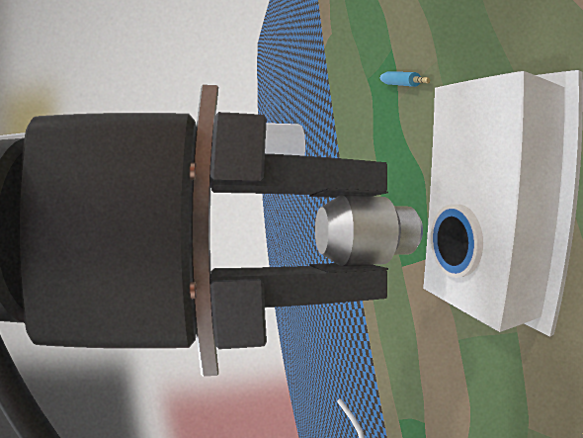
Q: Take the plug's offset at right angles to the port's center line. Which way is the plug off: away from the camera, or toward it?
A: away
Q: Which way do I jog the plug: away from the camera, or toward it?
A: toward
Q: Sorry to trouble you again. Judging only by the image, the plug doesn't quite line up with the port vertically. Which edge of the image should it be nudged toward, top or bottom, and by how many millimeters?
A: Bottom, 5.5 mm
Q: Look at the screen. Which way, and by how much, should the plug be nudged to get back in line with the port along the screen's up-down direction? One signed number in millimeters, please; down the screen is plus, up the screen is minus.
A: +5.5 mm
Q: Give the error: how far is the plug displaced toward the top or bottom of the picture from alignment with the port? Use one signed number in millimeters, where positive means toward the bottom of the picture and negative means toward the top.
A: -5.5 mm
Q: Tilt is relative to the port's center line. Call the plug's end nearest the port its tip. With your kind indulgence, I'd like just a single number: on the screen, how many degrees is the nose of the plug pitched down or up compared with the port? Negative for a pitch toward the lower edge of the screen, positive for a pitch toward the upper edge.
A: -3.4°
